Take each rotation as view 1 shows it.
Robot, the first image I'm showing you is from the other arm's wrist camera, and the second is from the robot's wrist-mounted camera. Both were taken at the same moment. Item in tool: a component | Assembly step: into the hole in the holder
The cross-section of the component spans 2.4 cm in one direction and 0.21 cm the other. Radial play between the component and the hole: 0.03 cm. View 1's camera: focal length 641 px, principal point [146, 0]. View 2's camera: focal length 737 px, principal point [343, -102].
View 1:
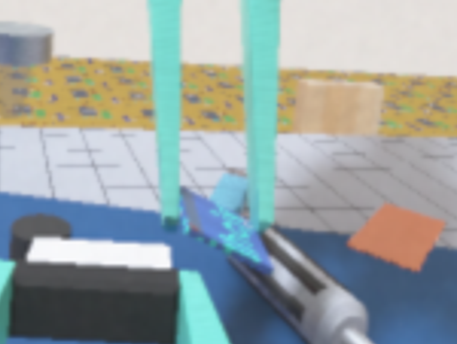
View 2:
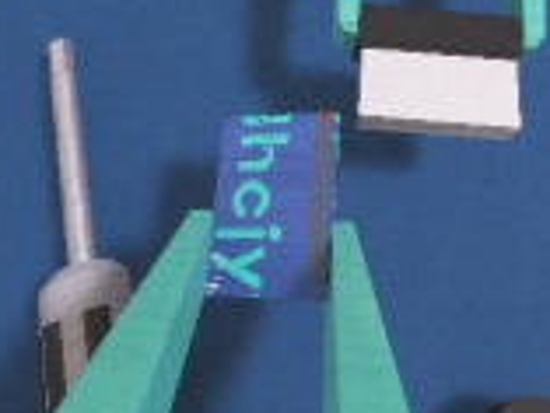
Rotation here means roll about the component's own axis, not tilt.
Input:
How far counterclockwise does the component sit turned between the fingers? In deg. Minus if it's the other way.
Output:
-24.5
